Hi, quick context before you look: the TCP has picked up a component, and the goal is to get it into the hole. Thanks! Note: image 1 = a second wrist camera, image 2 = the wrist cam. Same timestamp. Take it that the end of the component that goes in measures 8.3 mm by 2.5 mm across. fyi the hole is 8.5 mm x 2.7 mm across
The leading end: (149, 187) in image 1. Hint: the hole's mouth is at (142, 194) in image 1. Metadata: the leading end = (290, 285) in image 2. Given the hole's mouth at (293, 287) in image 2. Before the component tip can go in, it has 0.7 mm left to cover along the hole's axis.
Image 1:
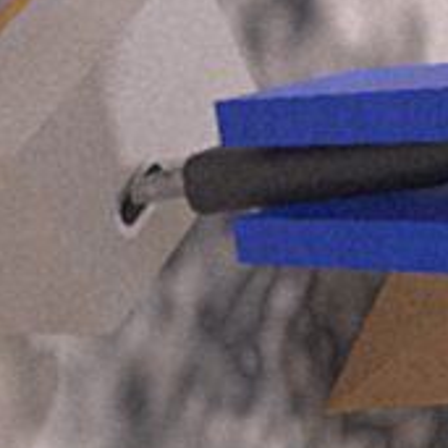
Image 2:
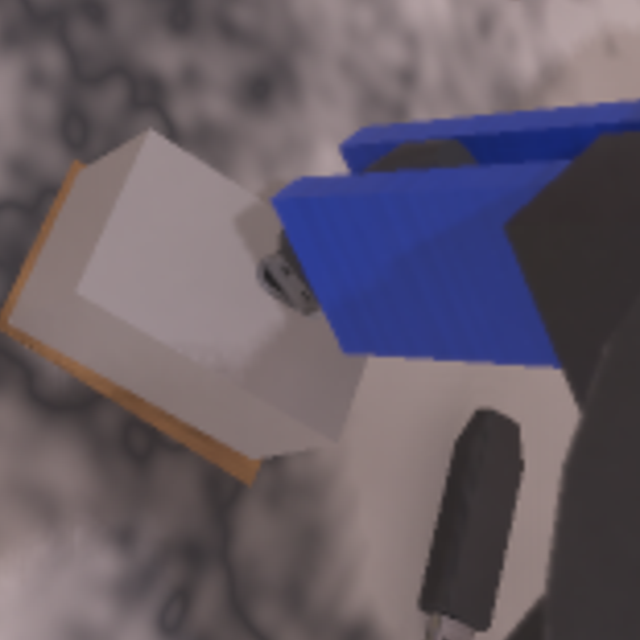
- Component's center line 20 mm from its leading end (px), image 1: (332, 162)
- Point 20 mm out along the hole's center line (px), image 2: (397, 251)
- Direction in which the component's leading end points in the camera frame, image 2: [-0.44, 0.29, 0.85]
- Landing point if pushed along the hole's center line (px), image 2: (287, 286)
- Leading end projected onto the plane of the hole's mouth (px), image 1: (144, 187)
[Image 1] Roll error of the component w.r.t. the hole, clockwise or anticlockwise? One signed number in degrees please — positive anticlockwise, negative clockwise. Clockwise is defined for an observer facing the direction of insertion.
-27
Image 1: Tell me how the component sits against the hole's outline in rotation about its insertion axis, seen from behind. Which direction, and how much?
Clockwise, 27 degrees
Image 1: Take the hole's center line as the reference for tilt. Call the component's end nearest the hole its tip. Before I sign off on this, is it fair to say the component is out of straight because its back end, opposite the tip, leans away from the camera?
Yes
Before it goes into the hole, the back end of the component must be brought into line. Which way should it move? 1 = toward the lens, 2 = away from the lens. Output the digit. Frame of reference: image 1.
1
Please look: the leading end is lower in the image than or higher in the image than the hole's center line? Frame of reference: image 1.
Higher
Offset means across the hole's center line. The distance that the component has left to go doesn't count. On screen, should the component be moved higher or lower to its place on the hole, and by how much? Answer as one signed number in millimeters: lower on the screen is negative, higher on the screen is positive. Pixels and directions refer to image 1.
-1 mm
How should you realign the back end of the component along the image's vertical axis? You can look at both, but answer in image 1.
Tilt it down
